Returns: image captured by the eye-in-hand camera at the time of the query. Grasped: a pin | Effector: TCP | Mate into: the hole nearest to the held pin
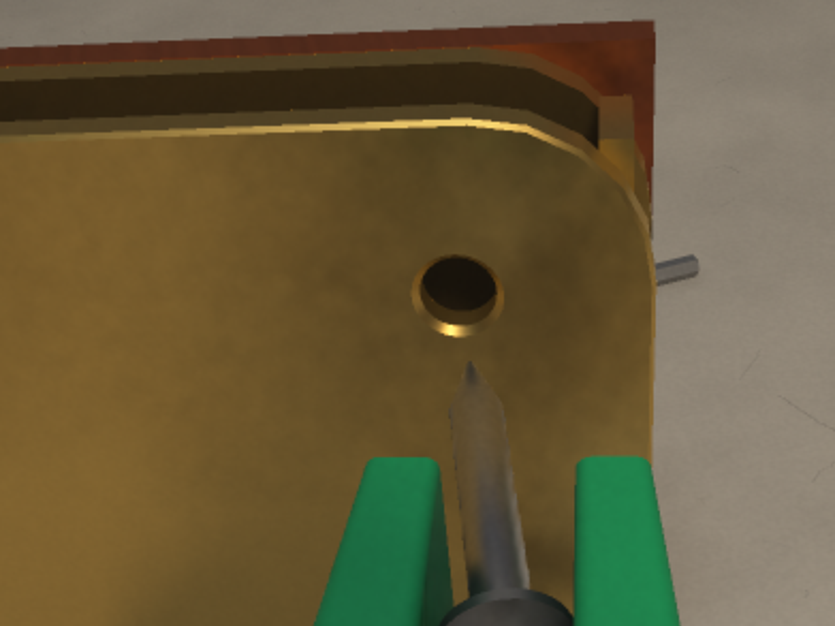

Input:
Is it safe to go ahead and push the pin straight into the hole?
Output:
No. Tilt the pin's tail end 8 degrees left, pivoting on its leading end. Move the pin 1.9 mm left and 1.8 mm to the near side. Then guide it straight in.
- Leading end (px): (470, 364)
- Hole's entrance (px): (457, 296)
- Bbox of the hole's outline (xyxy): [418, 261, 496, 329]
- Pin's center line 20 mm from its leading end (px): (489, 514)
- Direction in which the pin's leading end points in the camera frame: [-0.10, -0.72, 0.69]
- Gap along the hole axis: 7.6 mm
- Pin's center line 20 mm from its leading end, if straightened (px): (453, 514)
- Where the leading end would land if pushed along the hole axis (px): (475, 316)
